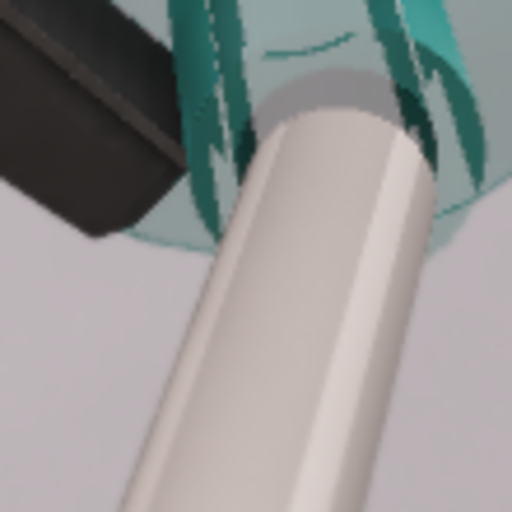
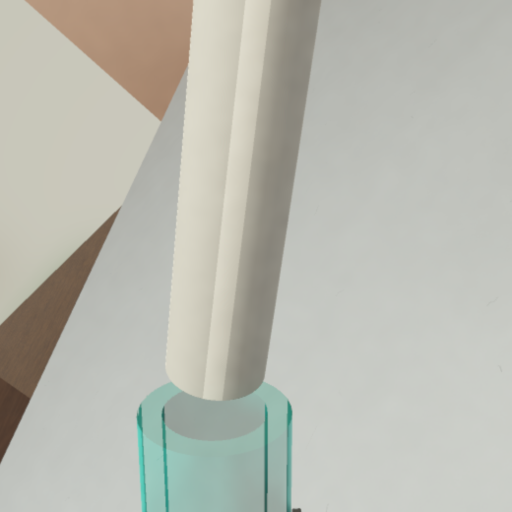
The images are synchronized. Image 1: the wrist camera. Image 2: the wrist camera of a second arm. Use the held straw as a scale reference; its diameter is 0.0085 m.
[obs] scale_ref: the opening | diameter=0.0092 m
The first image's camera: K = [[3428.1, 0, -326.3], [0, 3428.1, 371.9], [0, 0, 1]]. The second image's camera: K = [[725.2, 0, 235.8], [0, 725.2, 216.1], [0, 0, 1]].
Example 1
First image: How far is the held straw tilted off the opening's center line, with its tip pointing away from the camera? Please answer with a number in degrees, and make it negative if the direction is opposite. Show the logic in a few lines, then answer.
Tip at [339, 198]
20 mm back along its center line: [282, 382]
If it were straight, that would be at [384, 401]
The difference has a component of 35.2 px toward the camera
At about 22.37 px/mm, that's 35.2 / 22.37 = 1.6 mm
Its back end leans asin(1.6 / 20) = 5° that way, so its tip points away from the camera
Answer: 5

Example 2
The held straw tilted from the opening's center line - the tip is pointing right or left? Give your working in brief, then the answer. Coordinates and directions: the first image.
Tip at [339, 198]
20 mm back along its center line: [282, 382]
If it were straight, that would be at [384, 401]
The difference has a component of 95.7 px left
At about 25.62 px/mm, that's 95.7 / 25.62 = 3.7 mm
Its back end leans asin(3.7 / 20) = 11° that way, so its tip points right
Answer: Right

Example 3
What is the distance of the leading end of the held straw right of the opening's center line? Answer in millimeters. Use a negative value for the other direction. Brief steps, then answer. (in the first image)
Tip at [339, 198], opening at [336, 160]
Gap along the axis ≈ 4.3 mm
Pushed straight in, it lands at [331, 160]
Its miss has a component of 5.1 px left
Scale that way ≈ 22.21 px/mm
Offset = 5.1 / 22.21 = 0.2 mm
Answer: -0.2

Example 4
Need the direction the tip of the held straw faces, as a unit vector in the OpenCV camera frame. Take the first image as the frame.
[0.28, -0.41, 0.87]

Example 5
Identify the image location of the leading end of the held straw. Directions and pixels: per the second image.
[215, 367]

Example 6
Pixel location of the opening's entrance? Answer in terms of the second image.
[214, 410]

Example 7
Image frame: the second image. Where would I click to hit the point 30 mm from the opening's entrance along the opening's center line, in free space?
[207, 58]

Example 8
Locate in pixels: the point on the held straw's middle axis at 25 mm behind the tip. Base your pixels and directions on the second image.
[248, 80]

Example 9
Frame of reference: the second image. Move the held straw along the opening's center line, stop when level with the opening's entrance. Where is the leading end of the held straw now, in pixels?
[216, 411]

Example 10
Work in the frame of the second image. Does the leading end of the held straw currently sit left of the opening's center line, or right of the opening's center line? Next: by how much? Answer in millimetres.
Right, 0.1 mm
